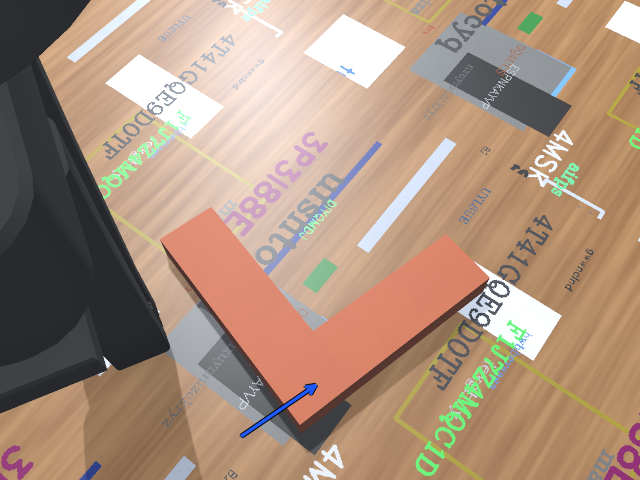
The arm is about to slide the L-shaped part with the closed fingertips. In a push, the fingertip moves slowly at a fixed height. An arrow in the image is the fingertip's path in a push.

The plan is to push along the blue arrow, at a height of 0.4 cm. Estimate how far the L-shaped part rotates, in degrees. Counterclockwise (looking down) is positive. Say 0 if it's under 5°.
19
